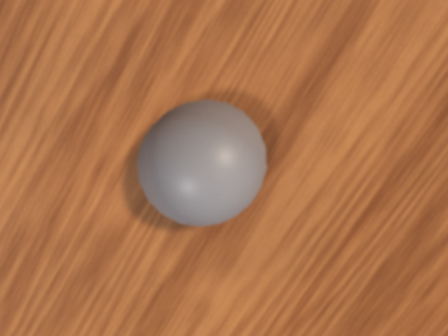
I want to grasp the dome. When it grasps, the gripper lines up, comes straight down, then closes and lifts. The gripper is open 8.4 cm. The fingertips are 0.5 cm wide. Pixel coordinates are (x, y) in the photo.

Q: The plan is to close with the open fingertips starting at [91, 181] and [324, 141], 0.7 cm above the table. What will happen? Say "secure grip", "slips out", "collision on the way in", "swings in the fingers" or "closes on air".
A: secure grip
